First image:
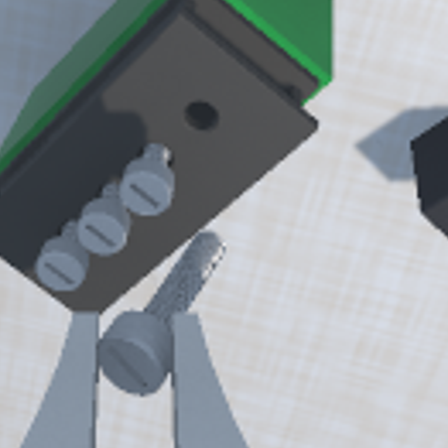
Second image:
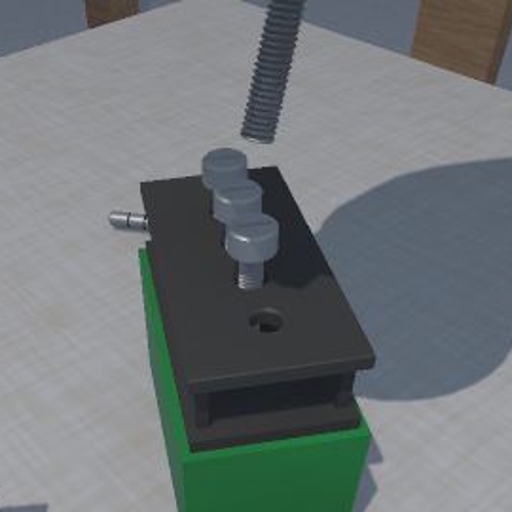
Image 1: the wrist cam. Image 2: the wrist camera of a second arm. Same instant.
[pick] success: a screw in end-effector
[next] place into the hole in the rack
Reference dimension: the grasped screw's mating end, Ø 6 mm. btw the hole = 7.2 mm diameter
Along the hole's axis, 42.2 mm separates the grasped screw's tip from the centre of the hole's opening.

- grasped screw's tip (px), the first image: (210, 243)
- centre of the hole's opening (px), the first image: (200, 117)
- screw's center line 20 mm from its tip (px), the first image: (163, 313)
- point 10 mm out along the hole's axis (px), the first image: (194, 142)
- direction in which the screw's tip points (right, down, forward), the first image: [0.43, -0.35, 0.83]
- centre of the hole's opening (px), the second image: (266, 319)
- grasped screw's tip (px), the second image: (256, 138)
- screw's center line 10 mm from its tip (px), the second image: (271, 71)
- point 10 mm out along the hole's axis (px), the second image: (269, 281)
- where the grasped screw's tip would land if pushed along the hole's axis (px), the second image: (247, 336)
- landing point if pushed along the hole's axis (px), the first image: (231, 119)
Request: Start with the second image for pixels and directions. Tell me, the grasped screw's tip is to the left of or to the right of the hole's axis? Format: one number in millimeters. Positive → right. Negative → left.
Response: -3.8
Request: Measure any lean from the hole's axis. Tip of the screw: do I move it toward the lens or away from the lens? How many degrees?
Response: Away from the lens, 12°
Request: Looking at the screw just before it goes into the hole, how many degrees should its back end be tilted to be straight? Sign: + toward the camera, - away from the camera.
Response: +12°
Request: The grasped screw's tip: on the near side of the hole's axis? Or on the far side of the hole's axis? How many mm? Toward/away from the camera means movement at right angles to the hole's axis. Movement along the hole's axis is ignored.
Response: 5.8 mm to the near side
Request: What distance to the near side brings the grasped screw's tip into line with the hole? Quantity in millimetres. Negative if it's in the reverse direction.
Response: -5.8
